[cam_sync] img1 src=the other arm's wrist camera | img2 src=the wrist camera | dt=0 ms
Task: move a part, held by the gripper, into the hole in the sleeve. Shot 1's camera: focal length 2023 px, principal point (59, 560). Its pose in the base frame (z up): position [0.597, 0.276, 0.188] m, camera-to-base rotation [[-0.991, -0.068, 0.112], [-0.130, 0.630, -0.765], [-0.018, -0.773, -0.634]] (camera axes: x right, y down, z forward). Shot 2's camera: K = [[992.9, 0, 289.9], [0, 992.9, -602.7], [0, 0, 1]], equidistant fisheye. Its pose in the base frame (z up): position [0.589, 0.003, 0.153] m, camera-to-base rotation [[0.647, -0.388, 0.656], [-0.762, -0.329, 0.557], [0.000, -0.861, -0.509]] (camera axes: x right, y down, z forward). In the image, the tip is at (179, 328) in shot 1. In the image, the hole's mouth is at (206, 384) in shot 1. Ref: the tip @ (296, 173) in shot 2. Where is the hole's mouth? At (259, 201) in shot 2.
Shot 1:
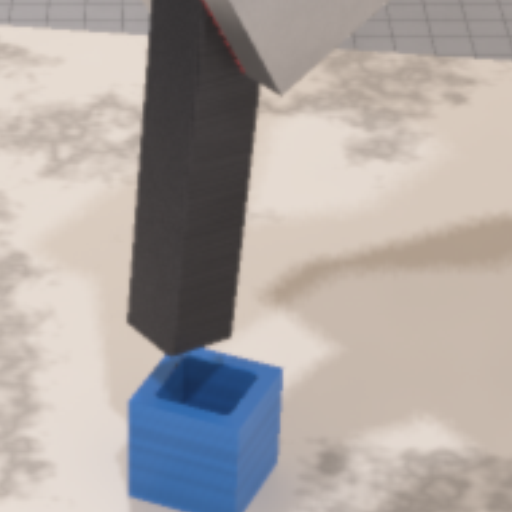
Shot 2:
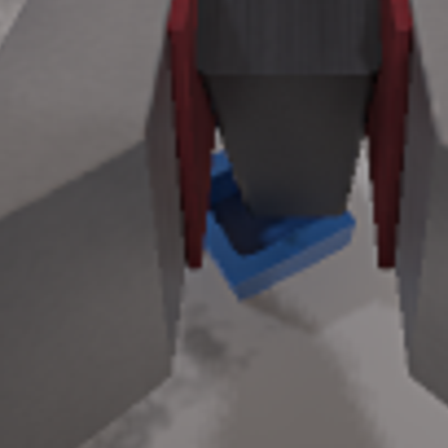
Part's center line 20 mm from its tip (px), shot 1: (190, 207)
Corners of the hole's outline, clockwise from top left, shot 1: (185, 354), (259, 373), (228, 415), (152, 395)
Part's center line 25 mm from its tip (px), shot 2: (294, 130)
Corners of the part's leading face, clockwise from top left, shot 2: (248, 130), (344, 130), (346, 216), (246, 217)
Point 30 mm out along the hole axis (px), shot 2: (252, 140)
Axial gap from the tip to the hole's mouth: 8.0 mm
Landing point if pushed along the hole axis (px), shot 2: (296, 188)
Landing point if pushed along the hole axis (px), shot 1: (178, 374)
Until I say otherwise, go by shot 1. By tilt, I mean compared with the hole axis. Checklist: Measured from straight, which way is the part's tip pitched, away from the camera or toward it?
The tip is pitched 2° toward the camera.
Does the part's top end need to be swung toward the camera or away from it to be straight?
The top end needs to be swung toward the camera.
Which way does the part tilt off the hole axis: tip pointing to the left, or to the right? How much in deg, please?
4° left
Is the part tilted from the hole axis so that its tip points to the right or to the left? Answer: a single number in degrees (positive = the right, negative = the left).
-4
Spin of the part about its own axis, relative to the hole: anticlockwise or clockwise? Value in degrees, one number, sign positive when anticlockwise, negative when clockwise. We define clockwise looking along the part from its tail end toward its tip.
-31
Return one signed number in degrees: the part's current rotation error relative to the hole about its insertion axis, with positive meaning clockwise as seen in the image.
31
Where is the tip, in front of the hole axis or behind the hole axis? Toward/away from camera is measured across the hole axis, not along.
Behind
